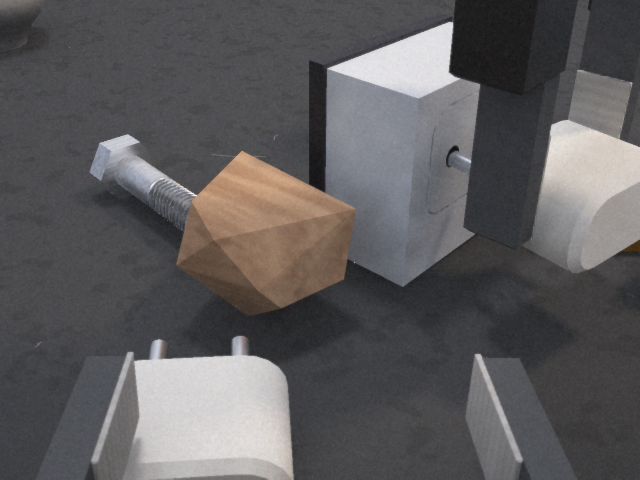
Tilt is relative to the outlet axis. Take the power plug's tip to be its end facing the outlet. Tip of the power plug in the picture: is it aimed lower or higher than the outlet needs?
higher
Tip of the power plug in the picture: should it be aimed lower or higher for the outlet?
lower
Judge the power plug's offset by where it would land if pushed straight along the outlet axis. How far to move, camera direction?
4.9 mm away from the camera.
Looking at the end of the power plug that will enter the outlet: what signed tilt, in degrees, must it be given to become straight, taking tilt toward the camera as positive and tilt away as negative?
8°
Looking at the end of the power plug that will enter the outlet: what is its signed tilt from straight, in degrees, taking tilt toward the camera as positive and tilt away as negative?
-8°
